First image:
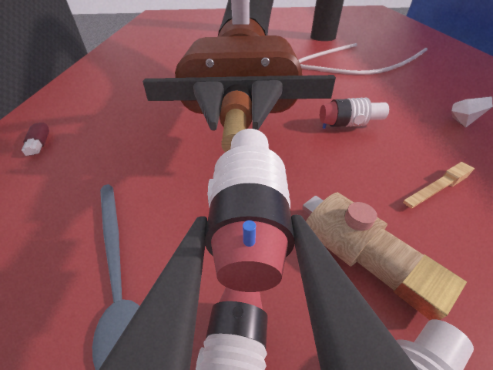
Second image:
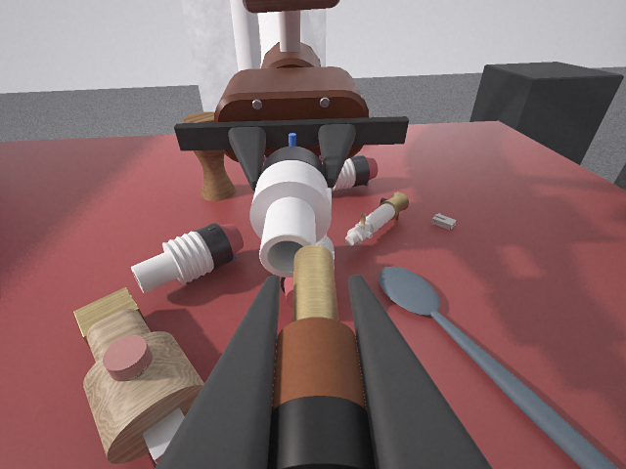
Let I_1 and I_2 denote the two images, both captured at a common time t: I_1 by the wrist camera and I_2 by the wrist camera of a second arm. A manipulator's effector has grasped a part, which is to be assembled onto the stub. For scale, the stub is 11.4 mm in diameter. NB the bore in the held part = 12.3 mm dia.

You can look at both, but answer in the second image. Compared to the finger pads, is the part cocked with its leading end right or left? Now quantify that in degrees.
left, 2 degrees
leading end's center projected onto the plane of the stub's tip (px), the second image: (287, 258)
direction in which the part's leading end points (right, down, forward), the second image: [-0.01, 0.59, -0.80]

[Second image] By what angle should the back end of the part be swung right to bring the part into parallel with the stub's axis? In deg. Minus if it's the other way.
0
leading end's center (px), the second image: (287, 257)
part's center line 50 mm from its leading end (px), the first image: (249, 234)
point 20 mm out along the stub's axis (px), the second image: (311, 219)

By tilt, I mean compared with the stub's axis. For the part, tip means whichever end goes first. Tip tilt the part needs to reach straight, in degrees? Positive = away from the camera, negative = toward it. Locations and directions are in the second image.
+3°

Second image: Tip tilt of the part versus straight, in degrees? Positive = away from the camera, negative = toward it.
-3°
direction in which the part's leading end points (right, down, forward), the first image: [0.04, -0.69, 0.72]
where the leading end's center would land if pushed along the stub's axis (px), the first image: (249, 144)
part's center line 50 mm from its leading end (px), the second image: (293, 181)

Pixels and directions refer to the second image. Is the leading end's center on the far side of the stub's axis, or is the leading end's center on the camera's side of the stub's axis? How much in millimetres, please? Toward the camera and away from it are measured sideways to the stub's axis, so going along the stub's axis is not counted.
0 mm

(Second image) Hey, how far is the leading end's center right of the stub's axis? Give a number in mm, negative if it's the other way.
-7

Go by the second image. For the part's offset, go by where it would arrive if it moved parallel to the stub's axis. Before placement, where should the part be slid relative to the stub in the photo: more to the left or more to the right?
It should be slid more to the right.
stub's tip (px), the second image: (313, 259)
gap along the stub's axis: 1 mm
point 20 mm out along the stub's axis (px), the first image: (231, 171)
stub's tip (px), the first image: (233, 145)
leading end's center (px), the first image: (249, 144)
